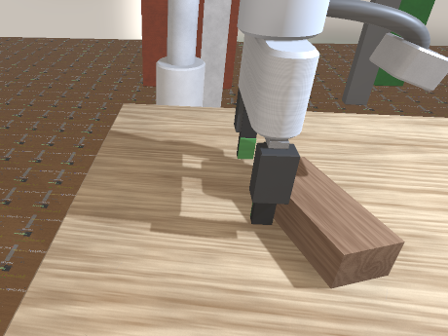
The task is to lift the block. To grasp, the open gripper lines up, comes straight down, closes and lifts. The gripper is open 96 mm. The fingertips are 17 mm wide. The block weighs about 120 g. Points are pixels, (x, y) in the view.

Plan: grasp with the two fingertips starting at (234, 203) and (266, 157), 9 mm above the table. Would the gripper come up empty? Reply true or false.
true
